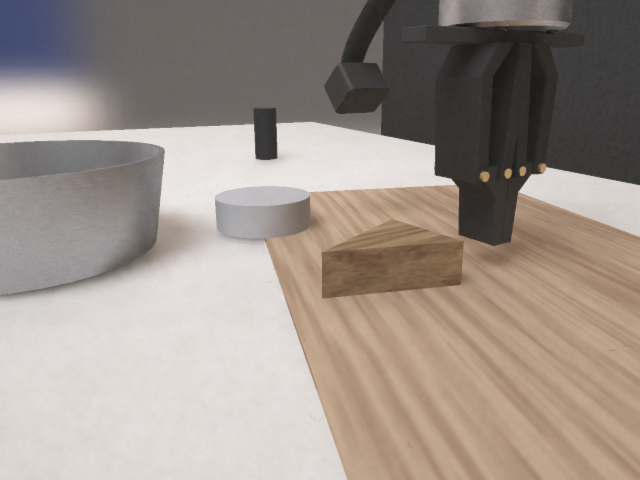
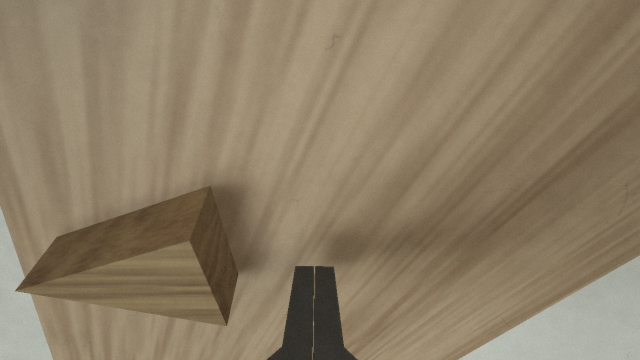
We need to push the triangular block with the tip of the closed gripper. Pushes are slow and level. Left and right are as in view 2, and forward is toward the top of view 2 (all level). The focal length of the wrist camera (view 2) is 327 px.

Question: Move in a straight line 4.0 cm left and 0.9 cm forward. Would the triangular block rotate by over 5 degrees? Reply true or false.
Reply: false

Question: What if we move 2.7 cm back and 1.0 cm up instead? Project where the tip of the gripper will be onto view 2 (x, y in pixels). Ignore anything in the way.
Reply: [314, 348]
